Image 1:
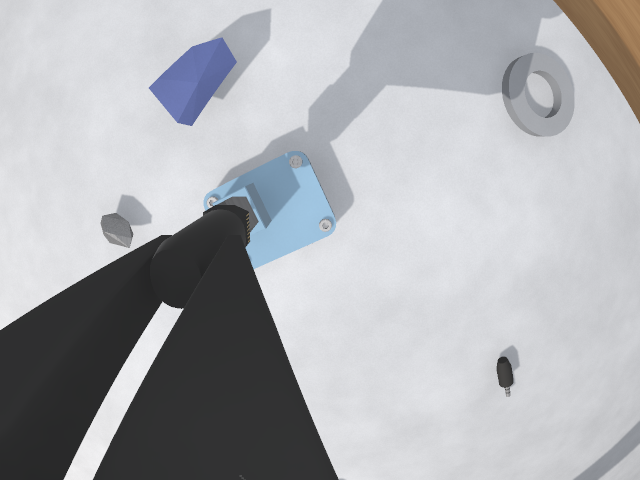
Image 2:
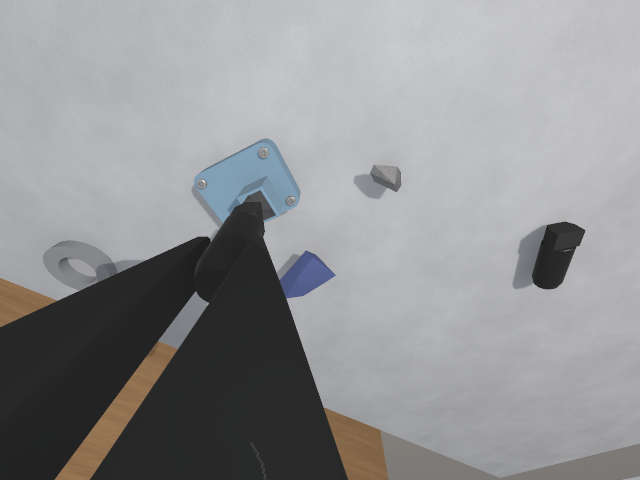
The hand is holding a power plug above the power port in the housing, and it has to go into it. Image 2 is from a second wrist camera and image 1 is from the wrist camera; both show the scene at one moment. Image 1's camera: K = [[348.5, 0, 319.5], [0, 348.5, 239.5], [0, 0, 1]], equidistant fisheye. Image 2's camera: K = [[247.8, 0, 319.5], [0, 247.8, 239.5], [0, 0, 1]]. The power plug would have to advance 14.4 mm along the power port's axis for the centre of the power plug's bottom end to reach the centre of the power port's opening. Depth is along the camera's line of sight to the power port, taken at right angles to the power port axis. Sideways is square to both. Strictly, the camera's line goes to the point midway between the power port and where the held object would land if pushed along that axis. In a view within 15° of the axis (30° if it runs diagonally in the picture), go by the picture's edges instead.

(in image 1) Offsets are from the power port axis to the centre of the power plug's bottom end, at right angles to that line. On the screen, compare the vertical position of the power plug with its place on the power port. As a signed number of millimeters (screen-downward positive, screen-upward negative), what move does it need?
-1.5 mm
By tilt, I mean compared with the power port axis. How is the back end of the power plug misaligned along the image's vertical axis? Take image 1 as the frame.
Tilted down
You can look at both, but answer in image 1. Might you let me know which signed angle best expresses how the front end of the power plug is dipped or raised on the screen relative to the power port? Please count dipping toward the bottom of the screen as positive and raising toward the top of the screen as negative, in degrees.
-2°
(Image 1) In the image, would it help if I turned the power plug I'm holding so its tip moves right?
No
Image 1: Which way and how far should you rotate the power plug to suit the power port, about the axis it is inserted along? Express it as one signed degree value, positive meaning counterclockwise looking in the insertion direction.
+25°
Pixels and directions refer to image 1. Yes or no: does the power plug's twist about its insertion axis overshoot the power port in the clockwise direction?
Yes
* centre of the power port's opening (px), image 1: (238, 215)
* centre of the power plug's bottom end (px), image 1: (232, 226)
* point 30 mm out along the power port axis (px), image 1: (219, 231)
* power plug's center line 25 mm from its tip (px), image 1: (211, 245)
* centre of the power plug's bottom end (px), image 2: (250, 217)
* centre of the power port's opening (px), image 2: (258, 207)
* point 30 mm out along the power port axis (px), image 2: (244, 235)
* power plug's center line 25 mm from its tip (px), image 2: (238, 242)
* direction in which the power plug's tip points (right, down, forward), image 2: [-0.03, -0.52, 0.86]
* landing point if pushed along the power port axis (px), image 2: (256, 205)
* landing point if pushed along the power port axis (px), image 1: (240, 219)
